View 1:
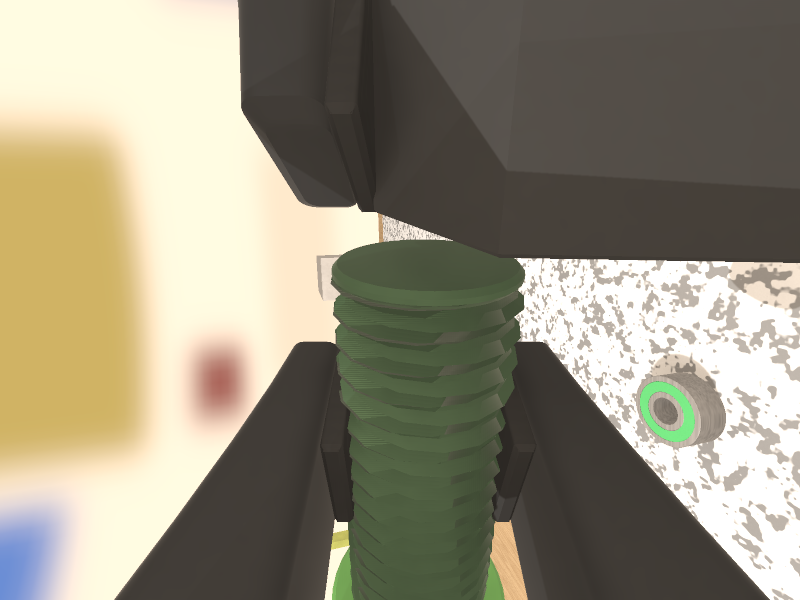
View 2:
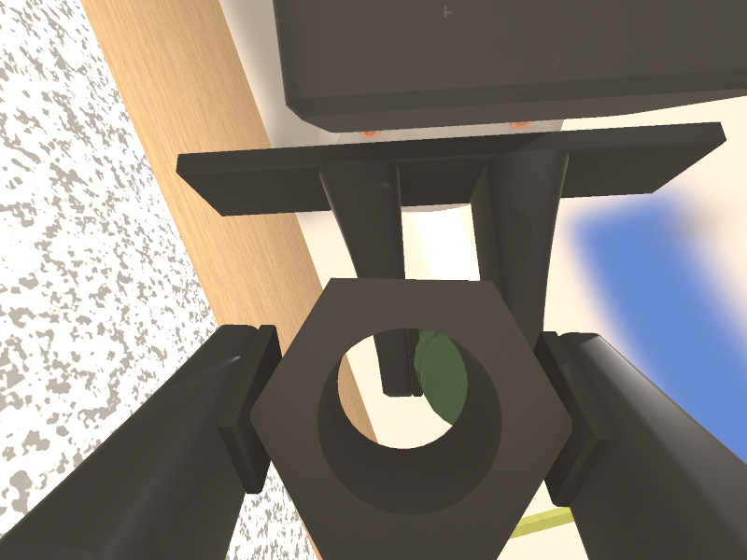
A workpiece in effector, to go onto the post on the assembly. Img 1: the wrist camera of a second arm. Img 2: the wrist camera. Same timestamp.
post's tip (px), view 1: (427,259)
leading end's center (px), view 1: (566,214)
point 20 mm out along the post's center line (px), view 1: (433,22)
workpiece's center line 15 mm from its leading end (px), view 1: (597,26)
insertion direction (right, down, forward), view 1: [0.00, 0.93, 0.38]
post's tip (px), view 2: (477,376)
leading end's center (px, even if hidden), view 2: (402,382)
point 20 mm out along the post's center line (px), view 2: (521,416)
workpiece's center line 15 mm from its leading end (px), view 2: (407,414)
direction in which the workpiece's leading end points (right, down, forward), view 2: [0.04, 0.04, 1.00]
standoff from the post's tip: 4.6 mm
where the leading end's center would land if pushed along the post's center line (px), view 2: (400,376)
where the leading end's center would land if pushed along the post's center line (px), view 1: (559,261)

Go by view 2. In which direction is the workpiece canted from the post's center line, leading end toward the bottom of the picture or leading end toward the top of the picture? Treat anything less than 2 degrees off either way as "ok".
ok

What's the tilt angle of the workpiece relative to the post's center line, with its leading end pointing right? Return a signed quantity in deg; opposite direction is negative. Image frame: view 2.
0

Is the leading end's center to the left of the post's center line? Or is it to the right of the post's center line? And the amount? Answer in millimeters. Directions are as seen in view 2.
left, 13.2 mm

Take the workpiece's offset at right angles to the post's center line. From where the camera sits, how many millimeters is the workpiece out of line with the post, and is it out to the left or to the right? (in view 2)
13.2 mm, to the left
